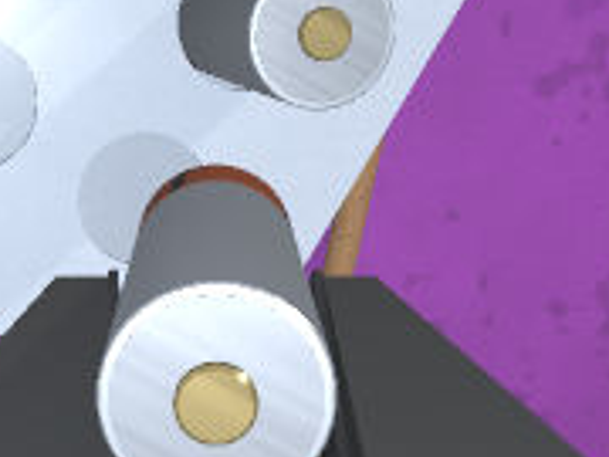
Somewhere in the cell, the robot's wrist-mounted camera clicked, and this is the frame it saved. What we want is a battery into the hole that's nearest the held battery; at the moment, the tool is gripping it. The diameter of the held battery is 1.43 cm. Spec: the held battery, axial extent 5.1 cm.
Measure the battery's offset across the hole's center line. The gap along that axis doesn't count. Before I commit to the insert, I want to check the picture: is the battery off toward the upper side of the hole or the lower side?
It's off toward the upper side in the picture.
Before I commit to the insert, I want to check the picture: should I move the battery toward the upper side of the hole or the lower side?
Move it toward the lower side in the picture.
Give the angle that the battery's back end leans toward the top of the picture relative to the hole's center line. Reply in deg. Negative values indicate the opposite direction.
0
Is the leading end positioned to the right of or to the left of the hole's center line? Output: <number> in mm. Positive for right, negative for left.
0.6
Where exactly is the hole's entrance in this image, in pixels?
(143, 199)
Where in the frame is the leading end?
(214, 240)
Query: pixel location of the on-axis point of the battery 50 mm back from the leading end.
(215, 400)
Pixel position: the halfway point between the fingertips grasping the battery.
(211, 303)
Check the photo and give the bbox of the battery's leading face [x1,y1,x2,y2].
[139, 164, 291, 314]
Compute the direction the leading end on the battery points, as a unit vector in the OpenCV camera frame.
[0.09, -0.29, 0.95]
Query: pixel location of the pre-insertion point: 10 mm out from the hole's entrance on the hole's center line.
(157, 213)
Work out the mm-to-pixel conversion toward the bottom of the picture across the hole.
8.3
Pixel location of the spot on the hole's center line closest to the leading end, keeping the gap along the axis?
(207, 266)
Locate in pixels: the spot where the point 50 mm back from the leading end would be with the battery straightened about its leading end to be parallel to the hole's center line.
(382, 396)
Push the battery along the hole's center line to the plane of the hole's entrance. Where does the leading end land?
(149, 179)
